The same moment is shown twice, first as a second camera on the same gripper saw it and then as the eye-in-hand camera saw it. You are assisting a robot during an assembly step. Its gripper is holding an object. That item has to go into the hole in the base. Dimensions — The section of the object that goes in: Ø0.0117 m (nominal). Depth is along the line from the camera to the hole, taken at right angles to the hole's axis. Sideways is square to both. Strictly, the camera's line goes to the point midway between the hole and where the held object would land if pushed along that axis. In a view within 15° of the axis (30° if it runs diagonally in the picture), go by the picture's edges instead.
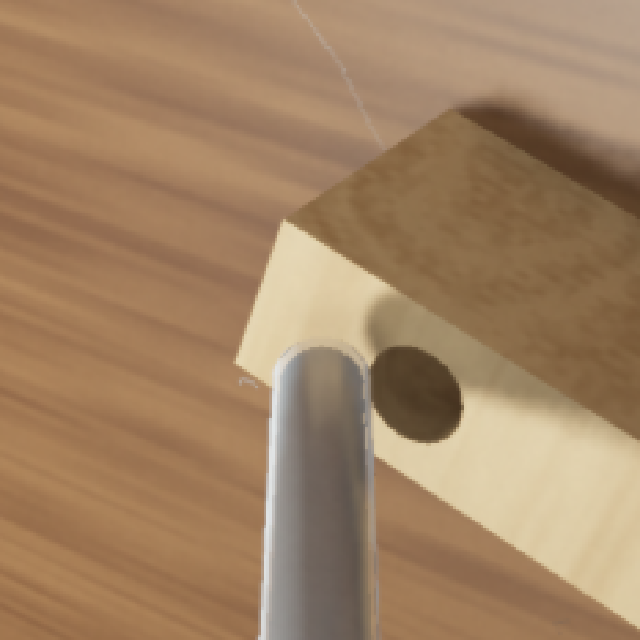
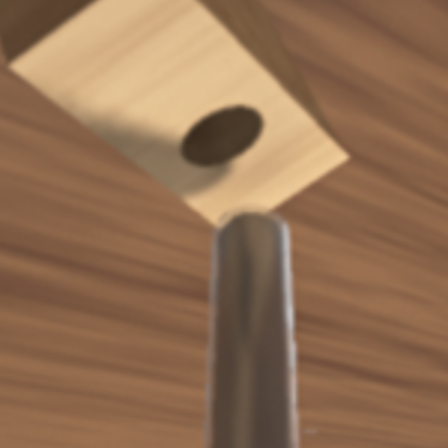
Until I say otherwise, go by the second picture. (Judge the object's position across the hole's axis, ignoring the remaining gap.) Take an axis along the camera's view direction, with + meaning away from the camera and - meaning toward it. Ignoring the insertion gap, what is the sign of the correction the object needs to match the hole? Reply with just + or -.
-
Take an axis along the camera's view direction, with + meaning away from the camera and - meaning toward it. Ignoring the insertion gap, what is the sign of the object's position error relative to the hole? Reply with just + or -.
+
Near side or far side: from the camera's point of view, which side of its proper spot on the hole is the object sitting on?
Far side
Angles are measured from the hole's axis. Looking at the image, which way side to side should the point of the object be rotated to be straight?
Left
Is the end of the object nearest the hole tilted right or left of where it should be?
right
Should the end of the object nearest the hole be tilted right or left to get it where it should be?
left
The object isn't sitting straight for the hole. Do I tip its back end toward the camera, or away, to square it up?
Away
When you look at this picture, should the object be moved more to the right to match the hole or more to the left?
right
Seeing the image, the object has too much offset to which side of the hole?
The left
